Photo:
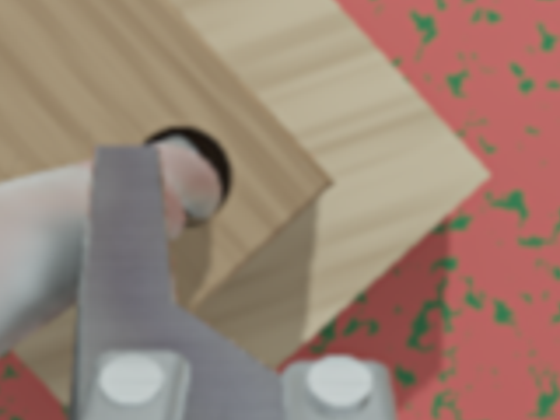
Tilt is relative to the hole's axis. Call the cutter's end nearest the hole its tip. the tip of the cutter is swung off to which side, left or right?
right

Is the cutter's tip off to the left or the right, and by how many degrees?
The right, 7.3°

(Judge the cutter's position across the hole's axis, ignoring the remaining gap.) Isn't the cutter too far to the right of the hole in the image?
Yes

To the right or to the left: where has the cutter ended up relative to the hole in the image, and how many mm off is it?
To the right, 1.1 mm
